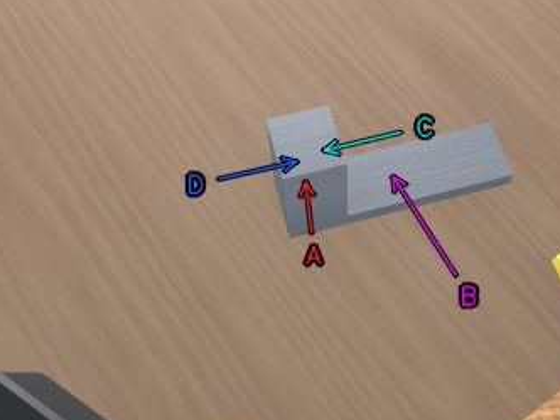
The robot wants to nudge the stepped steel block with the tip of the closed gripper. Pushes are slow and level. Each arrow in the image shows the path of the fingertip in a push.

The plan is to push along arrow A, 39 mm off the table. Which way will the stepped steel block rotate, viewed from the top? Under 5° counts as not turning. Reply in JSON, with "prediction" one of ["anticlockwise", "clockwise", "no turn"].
{"prediction": "clockwise"}
